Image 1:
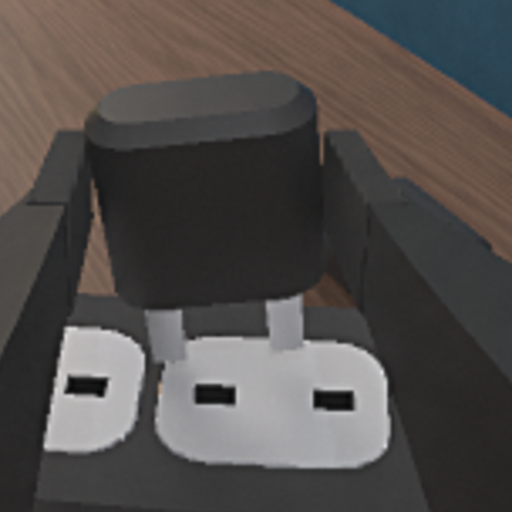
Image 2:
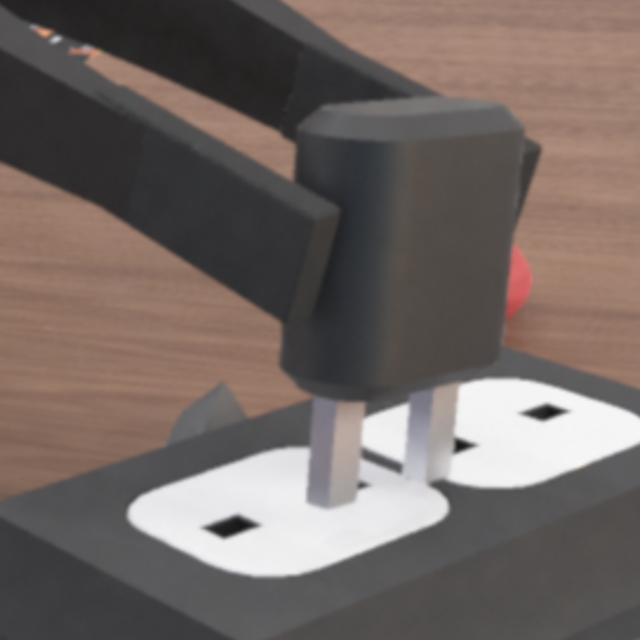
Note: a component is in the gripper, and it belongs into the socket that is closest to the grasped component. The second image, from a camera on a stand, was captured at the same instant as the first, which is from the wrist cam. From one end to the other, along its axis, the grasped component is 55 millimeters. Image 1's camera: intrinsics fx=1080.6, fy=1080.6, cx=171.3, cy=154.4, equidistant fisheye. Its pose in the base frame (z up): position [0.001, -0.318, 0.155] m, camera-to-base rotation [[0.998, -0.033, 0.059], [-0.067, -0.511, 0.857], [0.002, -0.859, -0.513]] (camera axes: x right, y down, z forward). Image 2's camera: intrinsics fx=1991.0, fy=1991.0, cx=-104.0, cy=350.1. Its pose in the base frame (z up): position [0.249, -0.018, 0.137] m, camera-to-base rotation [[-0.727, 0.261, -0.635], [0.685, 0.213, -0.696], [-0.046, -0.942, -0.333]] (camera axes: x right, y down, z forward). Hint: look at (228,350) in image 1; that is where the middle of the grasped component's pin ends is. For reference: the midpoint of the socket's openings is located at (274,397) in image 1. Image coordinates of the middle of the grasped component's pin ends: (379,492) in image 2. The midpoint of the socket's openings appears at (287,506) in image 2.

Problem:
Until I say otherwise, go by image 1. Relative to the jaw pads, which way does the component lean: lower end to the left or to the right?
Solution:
Right
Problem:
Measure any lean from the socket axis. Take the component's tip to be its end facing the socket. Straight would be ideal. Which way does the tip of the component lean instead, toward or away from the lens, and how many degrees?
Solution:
Away from the lens, 2°
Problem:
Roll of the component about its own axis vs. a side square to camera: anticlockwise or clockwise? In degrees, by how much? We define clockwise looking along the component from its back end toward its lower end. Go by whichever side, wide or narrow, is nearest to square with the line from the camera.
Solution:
2° clockwise
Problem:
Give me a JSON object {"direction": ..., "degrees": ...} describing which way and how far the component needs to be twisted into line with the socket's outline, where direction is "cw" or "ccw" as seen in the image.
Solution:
{"direction": "cw", "degrees": 5}
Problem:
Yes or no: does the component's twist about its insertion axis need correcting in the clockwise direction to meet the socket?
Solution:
Yes
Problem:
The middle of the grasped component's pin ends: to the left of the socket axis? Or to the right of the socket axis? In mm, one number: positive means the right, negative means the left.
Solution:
-9
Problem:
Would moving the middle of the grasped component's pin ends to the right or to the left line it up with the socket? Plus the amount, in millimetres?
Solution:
9 mm right
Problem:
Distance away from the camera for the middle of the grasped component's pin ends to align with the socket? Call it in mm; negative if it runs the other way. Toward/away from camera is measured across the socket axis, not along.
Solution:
-9
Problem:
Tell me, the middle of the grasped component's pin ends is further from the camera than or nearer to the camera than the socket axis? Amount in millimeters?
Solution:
9 mm further
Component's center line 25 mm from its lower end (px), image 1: (216,246)
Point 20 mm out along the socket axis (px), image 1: (281,313)
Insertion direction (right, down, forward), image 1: [0.00, 0.86, 0.51]
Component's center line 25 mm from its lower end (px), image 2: (395,322)
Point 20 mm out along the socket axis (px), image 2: (290,376)
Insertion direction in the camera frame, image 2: [0.05, 0.94, 0.33]
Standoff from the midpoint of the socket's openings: 3 mm
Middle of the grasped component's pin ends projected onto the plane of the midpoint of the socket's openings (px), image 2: (378,509)
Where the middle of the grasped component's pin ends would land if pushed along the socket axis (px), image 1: (228,361)
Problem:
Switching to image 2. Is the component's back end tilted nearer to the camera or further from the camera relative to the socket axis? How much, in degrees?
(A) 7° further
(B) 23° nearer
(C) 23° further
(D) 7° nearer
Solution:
A
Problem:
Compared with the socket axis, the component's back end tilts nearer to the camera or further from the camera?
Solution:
Further
